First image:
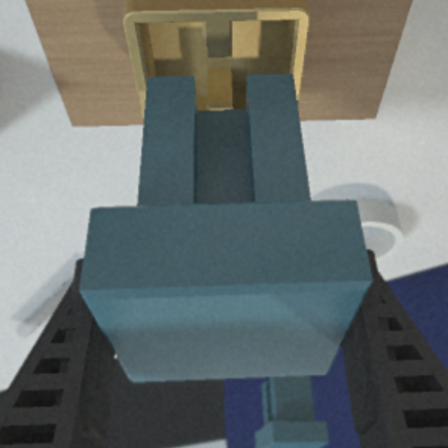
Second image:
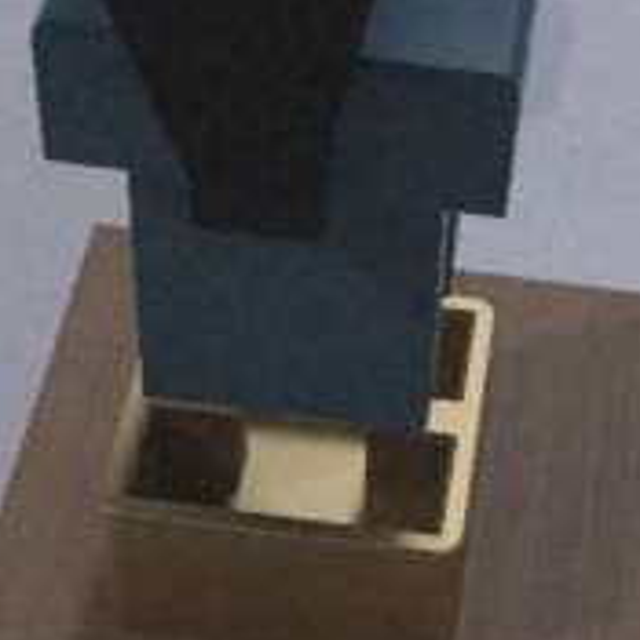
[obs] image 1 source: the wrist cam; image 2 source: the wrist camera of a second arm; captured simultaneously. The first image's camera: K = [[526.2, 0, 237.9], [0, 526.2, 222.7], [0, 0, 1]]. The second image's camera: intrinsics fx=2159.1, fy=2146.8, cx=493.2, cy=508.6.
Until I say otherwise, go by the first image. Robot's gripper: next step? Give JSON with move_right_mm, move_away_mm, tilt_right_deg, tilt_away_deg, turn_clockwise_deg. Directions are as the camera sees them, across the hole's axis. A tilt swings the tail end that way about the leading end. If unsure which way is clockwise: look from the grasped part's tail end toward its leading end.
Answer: {"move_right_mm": -0.4, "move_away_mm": 0.0, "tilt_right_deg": 0, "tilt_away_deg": 0, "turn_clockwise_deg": 0}

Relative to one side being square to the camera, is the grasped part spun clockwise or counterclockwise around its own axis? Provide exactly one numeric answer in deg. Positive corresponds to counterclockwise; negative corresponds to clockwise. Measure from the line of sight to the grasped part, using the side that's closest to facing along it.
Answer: 0
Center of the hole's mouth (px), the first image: (219, 84)
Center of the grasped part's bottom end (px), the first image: (222, 126)
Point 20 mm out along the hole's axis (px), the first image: (221, 150)
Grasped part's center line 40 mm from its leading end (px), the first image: (227, 296)
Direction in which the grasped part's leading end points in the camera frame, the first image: [-0.04, -0.84, 0.55]
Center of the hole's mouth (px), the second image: (306, 399)
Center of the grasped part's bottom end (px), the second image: (306, 314)
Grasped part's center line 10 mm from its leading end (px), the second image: (308, 243)
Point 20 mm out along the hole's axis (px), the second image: (308, 264)
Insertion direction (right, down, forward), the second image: [-0.08, 0.64, 0.76]
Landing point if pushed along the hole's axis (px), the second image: (305, 401)
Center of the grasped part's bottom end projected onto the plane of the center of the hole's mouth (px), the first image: (220, 84)

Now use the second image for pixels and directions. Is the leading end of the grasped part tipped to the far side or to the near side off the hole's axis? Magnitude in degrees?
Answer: 0°

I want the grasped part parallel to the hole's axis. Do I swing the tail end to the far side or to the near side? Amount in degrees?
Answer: 0°
